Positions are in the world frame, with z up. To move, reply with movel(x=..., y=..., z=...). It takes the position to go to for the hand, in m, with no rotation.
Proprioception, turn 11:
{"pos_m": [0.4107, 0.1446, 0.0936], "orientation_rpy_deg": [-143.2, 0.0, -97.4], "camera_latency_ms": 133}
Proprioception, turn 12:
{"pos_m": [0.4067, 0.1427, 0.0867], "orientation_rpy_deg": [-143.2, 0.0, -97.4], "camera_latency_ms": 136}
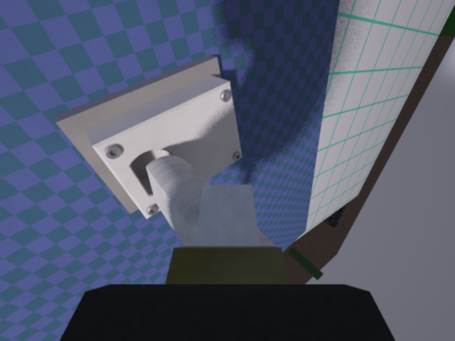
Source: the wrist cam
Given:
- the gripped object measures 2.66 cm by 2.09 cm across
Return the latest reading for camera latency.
136 ms
